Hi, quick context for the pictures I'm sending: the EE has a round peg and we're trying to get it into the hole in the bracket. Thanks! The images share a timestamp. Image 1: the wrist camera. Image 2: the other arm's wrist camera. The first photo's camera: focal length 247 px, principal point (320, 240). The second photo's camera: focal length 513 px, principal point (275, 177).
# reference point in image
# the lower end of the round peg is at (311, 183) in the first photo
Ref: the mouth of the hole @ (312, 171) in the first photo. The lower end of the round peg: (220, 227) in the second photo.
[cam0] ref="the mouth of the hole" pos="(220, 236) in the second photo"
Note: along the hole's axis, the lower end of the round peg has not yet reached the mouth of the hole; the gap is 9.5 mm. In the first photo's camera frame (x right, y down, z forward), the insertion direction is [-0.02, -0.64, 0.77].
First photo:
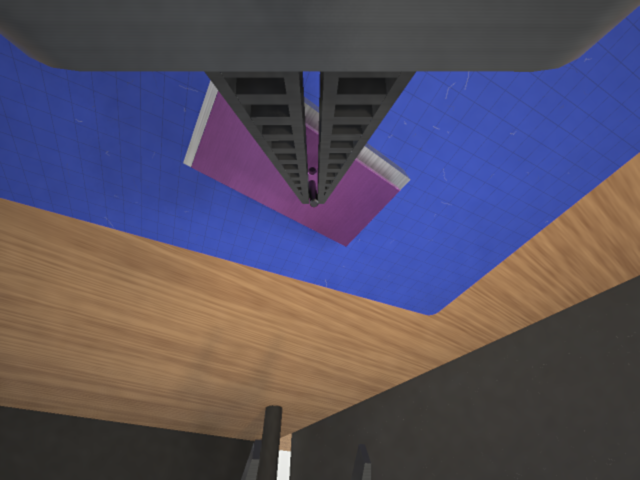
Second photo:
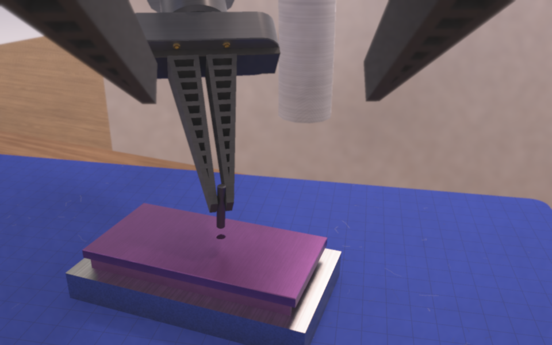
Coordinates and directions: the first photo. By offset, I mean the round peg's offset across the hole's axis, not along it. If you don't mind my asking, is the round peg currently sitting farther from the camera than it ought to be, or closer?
farther
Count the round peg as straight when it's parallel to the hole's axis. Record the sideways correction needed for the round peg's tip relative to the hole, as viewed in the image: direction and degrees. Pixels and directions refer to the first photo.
Right, 3°
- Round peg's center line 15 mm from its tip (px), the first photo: (313, 193)
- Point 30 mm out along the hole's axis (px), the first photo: (312, 191)
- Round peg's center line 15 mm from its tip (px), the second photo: (221, 205)
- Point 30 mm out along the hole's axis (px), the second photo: (219, 194)
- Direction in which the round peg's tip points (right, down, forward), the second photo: [-0.06, 0.92, 0.38]
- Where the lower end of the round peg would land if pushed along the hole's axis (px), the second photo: (221, 240)
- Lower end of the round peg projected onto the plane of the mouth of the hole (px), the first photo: (311, 177)
